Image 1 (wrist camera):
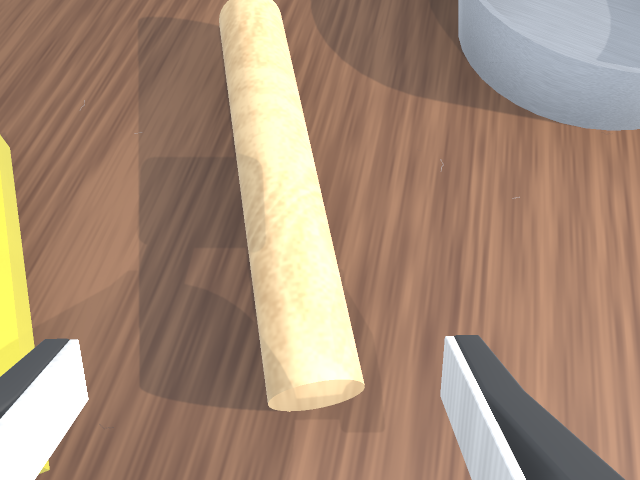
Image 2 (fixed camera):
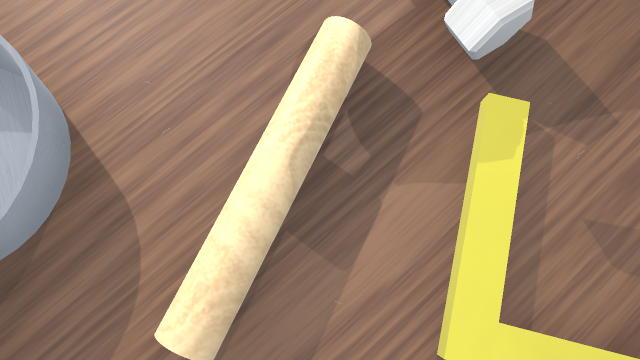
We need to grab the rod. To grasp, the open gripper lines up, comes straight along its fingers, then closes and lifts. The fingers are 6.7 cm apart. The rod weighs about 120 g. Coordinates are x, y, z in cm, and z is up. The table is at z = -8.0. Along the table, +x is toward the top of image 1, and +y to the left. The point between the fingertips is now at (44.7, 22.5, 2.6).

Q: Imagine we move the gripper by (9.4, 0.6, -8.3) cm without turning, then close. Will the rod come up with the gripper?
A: Yes
